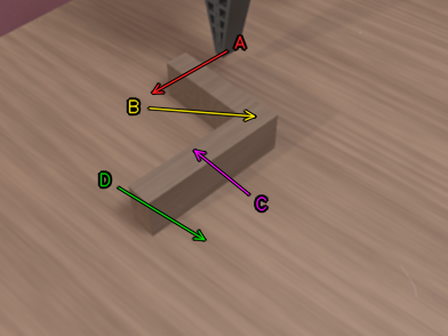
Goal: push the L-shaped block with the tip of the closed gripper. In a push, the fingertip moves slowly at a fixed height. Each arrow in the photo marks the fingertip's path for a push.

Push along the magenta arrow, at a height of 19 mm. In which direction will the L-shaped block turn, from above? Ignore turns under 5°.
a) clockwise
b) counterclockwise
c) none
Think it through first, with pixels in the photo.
The push goes from (248, 194) to (195, 150).
In the photo, it goes mostly left.
The center of mass is at (209, 135).
The push's line passes below the center of mass.
Pushing left, below the center of mass, turns it clockwise.
Answer: a
